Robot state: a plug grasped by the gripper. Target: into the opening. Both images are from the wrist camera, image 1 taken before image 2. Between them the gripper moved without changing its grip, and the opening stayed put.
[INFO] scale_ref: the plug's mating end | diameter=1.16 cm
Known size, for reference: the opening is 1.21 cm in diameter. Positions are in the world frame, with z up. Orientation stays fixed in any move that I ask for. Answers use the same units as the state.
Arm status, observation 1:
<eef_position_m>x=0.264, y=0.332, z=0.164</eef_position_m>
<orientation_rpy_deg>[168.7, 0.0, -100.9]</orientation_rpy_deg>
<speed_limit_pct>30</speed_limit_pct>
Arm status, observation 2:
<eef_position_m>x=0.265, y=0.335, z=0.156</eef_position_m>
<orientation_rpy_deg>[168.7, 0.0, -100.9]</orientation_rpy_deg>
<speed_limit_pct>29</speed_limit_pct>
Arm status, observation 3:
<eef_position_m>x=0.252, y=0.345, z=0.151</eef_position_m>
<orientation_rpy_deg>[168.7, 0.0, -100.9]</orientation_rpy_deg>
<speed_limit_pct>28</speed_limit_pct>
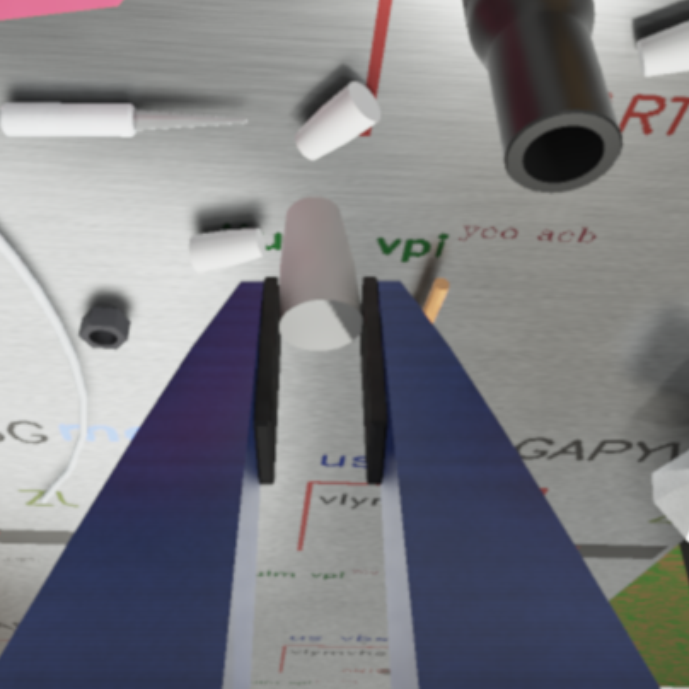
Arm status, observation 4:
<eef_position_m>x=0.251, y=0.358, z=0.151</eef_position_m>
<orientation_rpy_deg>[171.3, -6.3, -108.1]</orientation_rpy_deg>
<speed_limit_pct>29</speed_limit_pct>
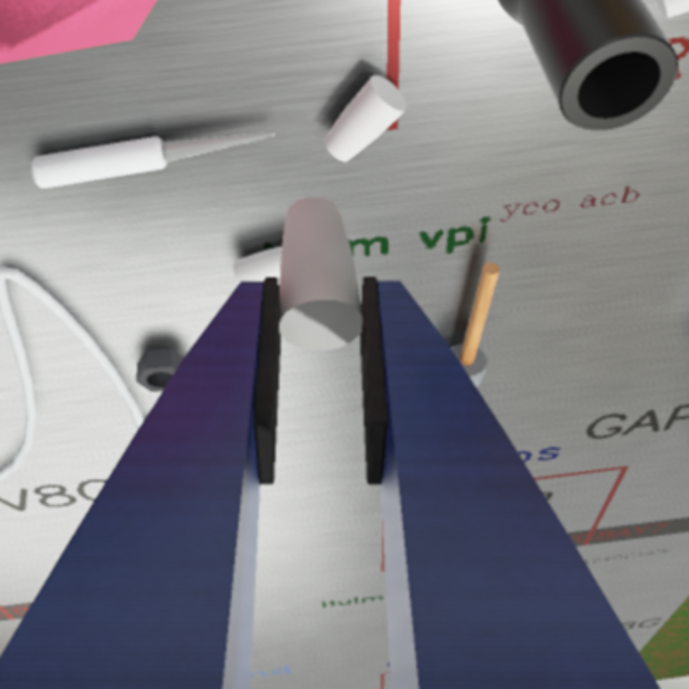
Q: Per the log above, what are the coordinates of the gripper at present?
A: x=0.251, y=0.358, z=0.151
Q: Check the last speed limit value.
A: 29%
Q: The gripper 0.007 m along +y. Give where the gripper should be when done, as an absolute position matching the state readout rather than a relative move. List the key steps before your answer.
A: Now at x=0.251, y=0.358, z=0.151
Move by x=0.000, y=0.007, z=0.000
x: 0.251 + 0.000 = 0.251
y: 0.358 + 0.007 = 0.365
z: 0.151 + 0.000 = 0.151
So: x=0.251, y=0.365, z=0.151
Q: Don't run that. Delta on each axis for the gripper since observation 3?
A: x=-0.001, y=0.013, z=0.000
